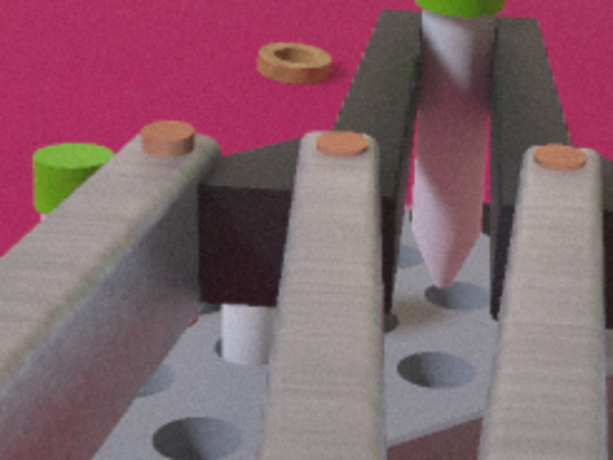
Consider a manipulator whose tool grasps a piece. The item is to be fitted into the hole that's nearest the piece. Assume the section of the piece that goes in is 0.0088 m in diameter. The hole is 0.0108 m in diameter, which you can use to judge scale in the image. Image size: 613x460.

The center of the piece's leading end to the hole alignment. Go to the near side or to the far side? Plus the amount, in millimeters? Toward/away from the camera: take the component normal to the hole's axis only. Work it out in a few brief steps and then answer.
Tip at [442, 284], hole at [436, 369]
Gap along the axis ≈ 14.6 mm
Pushed straight in, it lands at [435, 385]
Its miss has a component of 15.6 px to the near side
Scale that way ≈ 3.47 px/mm
Offset = 15.6 / 3.47 = 4.5 mm
Final answer: Far side, 4.5 mm
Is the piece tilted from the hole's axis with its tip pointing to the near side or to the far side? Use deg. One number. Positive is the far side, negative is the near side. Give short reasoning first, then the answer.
Tip at [442, 284]
30 mm back along its center line: [456, 65]
If it were straight, that would be at [459, 58]
The difference has a component of 5.9 px to the near side
At about 2.0 px/mm, that's 5.9 / 2.0 = 3.0 mm
Its rear end leans asin(3.0 / 30) = 6° that way, so its tip points to the far side
Final answer: 6
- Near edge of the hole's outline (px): [434, 388]
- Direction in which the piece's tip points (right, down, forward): [-0.05, 0.91, 0.41]
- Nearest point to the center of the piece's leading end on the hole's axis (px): [443, 270]
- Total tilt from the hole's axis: 6°
